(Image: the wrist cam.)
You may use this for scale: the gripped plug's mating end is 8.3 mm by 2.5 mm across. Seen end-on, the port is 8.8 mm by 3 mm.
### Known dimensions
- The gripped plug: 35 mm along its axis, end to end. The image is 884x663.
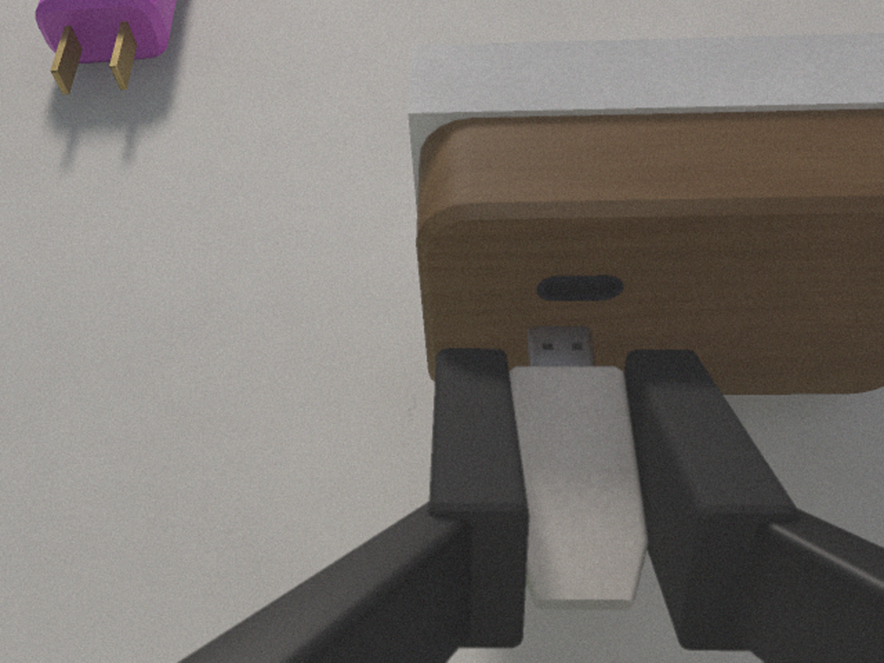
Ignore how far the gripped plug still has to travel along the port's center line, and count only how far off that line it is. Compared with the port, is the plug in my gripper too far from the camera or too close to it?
It's too far from the camera.

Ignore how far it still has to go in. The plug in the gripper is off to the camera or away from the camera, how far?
Away from the camera, 3.9 mm.

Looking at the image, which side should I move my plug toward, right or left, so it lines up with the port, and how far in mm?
Right, 3.1 mm

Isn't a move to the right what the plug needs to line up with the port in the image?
Yes

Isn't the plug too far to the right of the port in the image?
No
